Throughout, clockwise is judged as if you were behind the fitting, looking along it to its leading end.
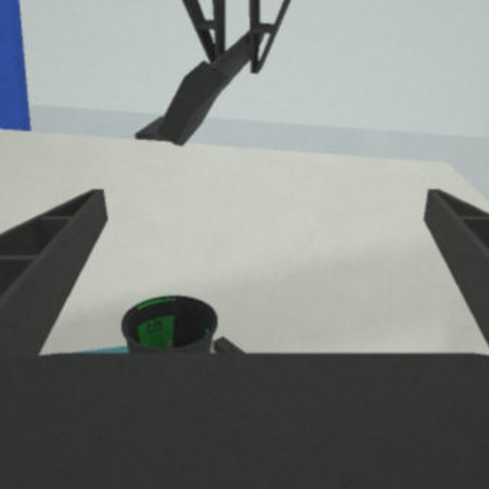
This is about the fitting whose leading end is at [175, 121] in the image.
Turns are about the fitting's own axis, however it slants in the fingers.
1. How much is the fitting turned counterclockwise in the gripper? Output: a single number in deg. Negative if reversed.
+30
